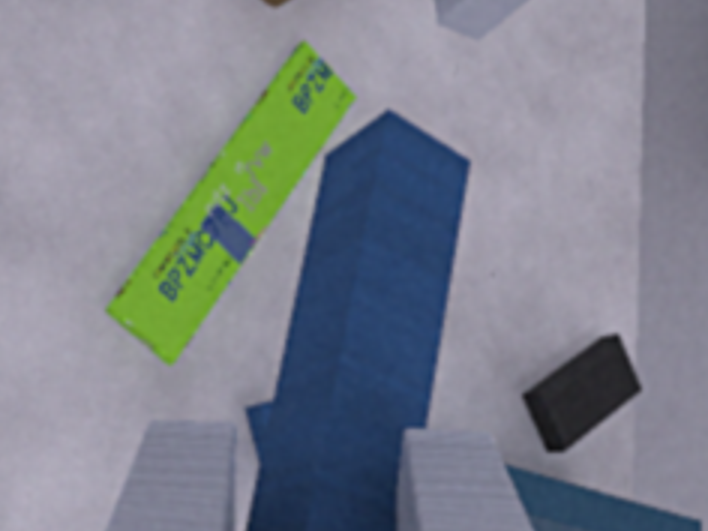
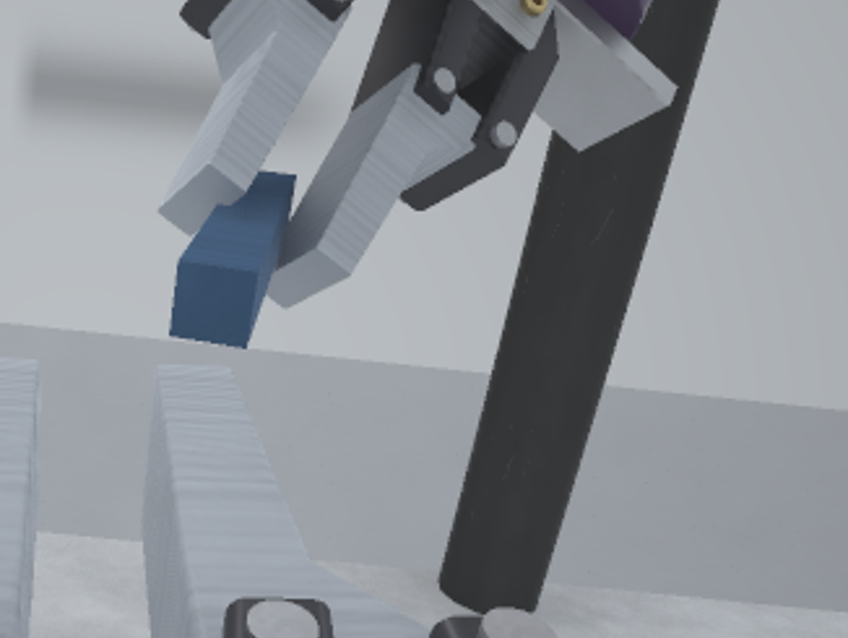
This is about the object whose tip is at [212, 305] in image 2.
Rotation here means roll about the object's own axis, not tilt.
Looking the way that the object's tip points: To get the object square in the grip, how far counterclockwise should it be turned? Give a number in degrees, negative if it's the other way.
32
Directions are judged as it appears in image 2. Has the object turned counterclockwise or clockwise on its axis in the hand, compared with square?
counterclockwise
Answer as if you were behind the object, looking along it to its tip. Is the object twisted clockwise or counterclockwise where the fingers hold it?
clockwise
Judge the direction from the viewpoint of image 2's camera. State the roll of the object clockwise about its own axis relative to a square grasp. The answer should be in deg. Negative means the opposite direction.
-32
